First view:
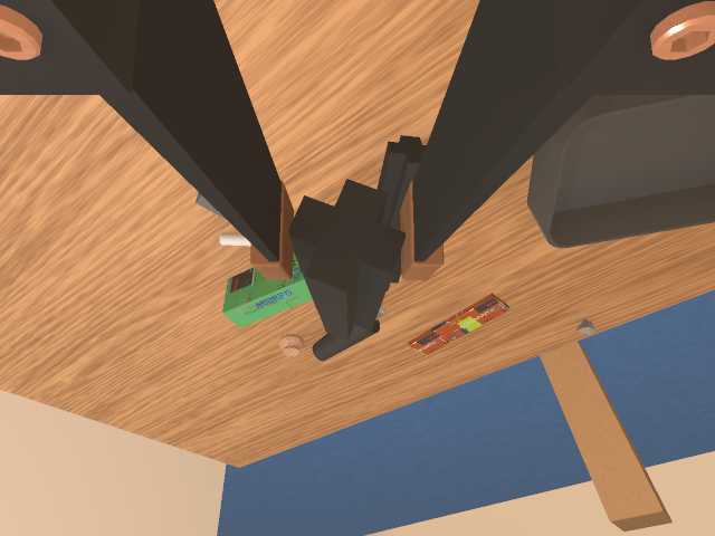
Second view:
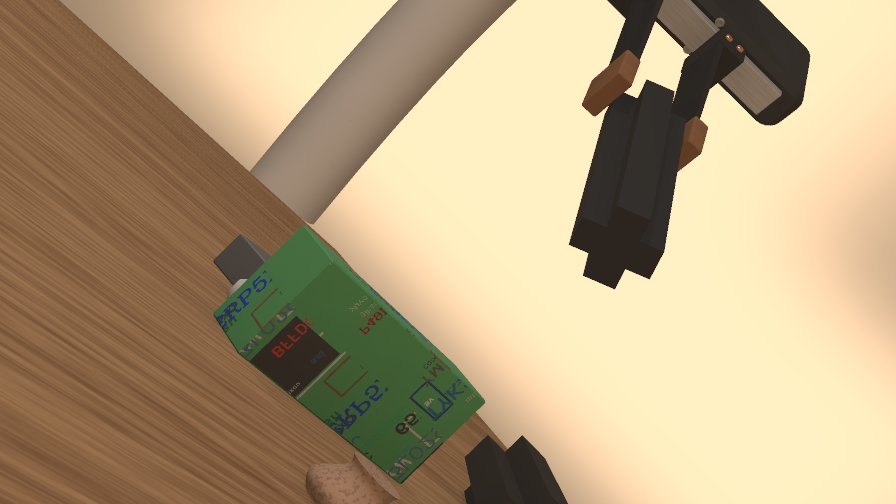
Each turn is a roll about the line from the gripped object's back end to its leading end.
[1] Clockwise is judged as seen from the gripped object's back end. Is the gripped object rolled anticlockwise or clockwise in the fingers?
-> clockwise

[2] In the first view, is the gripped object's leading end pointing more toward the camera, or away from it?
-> away

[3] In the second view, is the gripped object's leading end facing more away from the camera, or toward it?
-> toward

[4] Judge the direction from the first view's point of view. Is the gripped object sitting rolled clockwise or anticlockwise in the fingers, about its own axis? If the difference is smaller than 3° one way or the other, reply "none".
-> clockwise

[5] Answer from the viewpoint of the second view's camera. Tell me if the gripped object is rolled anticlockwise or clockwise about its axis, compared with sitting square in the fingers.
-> anticlockwise
